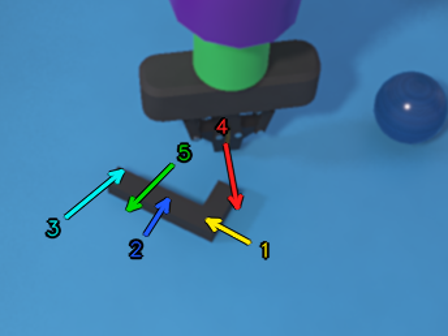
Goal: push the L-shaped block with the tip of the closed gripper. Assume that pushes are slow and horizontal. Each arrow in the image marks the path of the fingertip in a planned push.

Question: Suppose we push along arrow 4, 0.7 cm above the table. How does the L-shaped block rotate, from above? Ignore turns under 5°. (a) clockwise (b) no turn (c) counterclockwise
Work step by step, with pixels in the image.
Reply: The push goes from [225, 144] to [237, 207].
In the image, it goes mostly down.
The center of mass is at [176, 203].
The push's line passes right of the center of mass.
Pushing down, right of the center of mass, turns it clockwise.
Answer: a
